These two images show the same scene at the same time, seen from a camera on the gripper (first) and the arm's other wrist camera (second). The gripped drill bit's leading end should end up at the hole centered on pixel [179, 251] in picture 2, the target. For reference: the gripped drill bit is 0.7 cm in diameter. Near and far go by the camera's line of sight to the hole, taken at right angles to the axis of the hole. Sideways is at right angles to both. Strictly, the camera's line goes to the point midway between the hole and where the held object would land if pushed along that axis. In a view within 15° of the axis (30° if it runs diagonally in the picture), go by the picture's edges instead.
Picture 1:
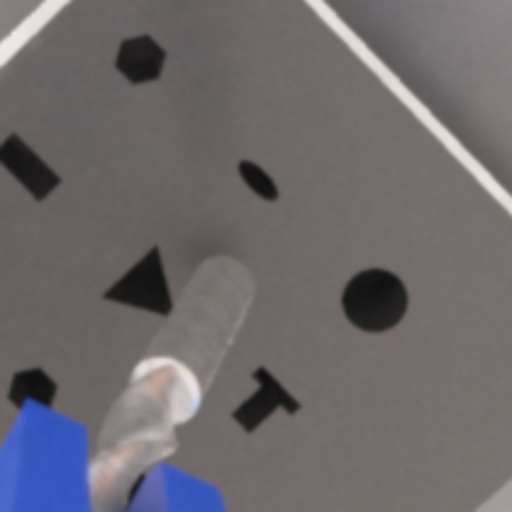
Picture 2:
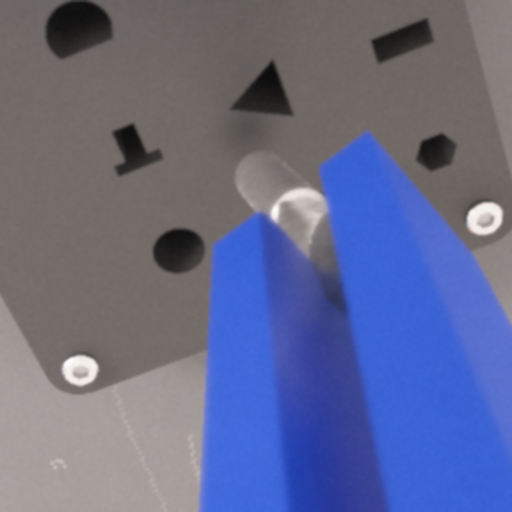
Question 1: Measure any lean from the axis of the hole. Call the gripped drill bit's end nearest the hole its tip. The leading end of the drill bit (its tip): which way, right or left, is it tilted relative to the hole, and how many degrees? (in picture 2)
Left, 4°
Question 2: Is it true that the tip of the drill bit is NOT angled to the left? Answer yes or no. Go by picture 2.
no
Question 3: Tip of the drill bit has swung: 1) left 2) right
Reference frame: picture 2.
1
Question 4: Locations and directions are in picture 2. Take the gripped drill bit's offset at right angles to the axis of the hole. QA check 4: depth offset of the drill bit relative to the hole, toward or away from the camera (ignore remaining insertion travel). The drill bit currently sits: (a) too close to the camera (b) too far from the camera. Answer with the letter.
a
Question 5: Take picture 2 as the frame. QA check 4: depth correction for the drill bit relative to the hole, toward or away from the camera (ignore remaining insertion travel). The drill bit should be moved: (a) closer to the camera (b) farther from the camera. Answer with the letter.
b
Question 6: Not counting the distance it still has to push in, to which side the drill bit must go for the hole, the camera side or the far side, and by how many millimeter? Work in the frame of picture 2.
To the far side, 12.2 mm.
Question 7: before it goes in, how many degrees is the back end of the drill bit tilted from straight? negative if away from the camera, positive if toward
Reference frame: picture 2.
+17°
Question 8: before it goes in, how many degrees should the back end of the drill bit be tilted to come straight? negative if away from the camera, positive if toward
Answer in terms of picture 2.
-17°
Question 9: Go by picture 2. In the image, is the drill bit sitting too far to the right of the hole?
Yes
